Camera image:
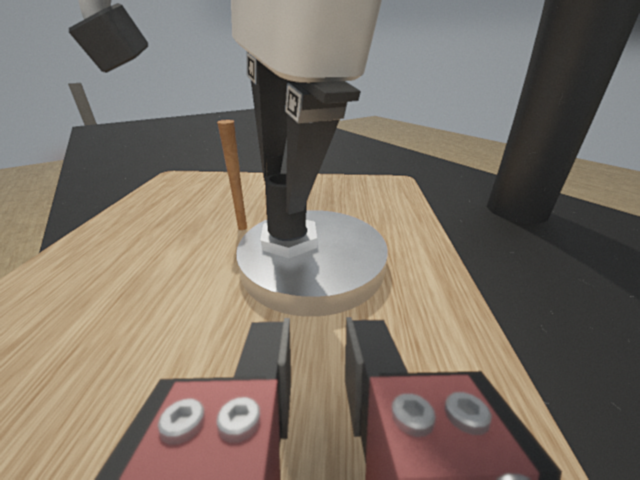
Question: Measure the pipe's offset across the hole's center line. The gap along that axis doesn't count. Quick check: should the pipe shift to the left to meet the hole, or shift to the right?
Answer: It should shift to the right.
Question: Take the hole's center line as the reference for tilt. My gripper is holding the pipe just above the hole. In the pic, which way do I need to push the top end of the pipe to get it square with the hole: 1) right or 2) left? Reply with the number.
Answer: 2
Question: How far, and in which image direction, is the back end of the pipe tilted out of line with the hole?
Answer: 3° to the right
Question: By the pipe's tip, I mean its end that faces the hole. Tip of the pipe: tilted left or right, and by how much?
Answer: Left by 3°
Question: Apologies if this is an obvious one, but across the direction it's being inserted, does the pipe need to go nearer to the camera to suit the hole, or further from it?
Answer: further
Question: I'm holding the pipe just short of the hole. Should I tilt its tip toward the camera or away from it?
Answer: Away from the camera.
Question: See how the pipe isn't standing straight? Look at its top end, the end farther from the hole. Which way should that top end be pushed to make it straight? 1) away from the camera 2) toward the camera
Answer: 2
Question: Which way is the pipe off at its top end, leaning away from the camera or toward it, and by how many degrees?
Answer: Away from the camera, 3°
